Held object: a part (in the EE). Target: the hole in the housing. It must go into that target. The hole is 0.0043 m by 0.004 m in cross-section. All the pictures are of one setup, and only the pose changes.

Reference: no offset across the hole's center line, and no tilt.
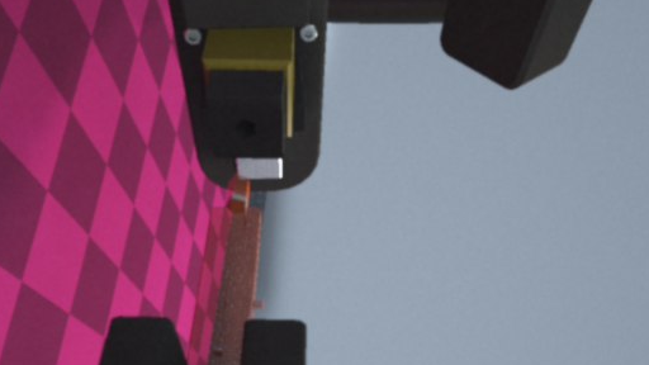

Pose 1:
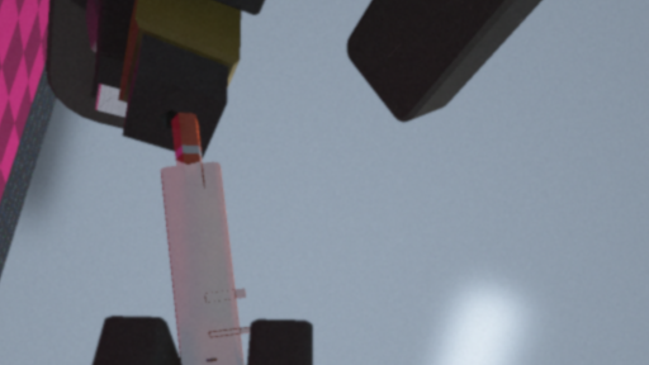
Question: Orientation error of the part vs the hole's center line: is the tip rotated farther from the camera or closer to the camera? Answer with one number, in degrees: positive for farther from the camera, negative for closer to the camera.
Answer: -15.7
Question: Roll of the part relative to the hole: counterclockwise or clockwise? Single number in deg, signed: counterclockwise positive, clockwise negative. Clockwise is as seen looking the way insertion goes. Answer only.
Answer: +25.5
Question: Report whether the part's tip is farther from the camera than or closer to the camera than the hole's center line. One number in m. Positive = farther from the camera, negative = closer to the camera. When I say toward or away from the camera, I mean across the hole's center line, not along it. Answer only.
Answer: -0.0084

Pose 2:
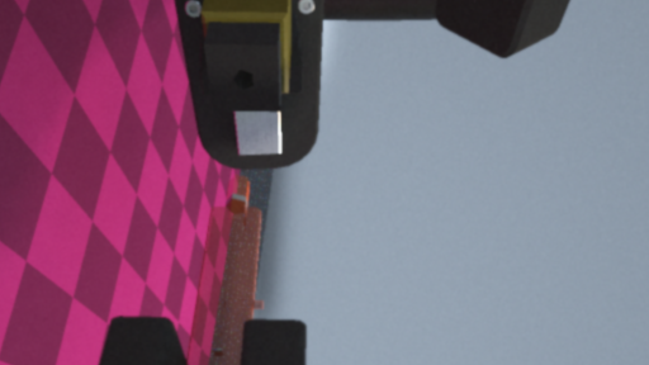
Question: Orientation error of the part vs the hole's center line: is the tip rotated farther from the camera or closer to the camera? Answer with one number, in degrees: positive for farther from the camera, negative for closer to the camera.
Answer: -0.5
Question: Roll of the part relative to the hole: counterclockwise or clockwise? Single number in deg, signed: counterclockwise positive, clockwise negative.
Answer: -0.4
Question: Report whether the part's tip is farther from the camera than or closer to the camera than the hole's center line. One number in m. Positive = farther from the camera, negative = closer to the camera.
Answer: +0.0034

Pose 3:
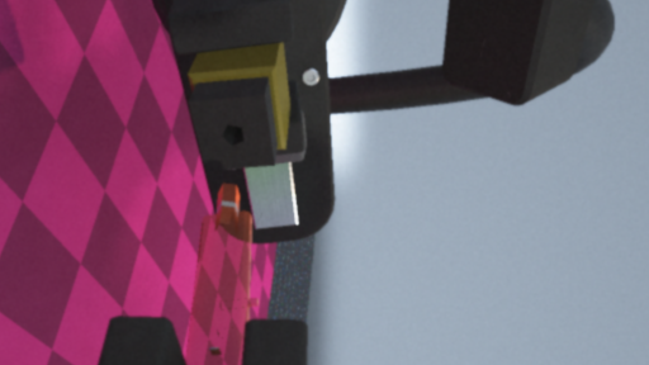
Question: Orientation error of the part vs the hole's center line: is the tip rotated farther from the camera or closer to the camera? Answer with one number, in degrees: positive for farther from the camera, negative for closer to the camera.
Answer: -5.1
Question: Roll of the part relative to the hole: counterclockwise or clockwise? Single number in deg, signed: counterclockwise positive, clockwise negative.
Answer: +1.1
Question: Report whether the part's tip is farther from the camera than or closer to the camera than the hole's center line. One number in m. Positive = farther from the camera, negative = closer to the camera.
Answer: +0.0042

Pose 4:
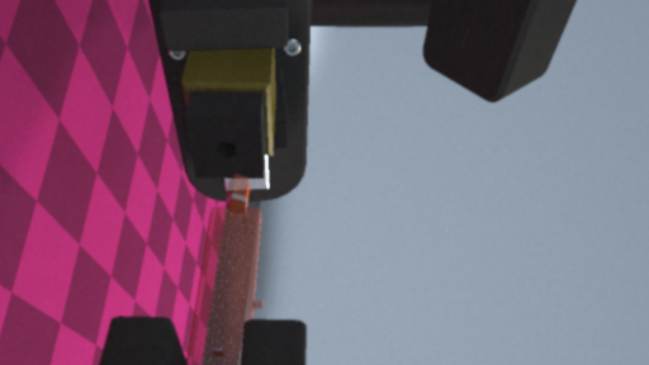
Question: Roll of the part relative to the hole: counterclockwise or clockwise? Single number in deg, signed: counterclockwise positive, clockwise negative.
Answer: 0.0
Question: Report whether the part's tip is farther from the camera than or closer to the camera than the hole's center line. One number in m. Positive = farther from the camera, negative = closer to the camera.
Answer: -0.0037

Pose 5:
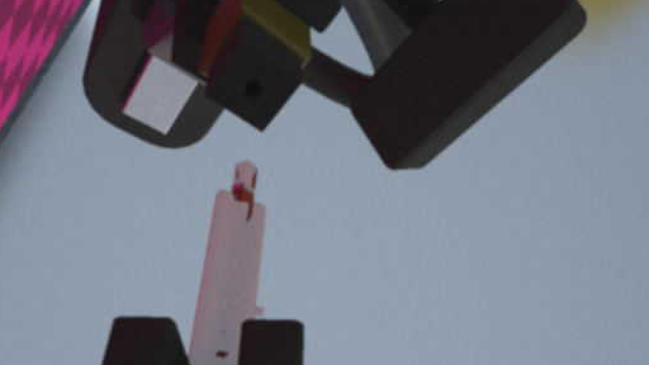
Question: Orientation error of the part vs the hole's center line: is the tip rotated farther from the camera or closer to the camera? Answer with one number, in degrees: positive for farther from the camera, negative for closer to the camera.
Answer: -6.9
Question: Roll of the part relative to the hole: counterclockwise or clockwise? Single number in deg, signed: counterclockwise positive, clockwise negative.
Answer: +9.4
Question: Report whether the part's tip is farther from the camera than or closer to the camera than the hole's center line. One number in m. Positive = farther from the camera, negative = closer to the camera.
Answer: 0.0000

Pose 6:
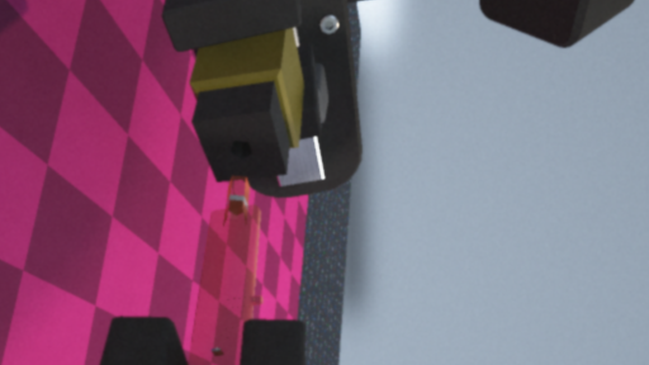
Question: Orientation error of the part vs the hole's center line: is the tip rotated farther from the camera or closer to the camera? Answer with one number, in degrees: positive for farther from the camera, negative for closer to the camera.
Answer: +2.6
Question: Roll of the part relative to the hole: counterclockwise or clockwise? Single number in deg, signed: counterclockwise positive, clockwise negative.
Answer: +0.9
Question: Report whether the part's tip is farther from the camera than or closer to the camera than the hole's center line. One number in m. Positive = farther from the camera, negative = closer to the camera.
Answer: +0.0016
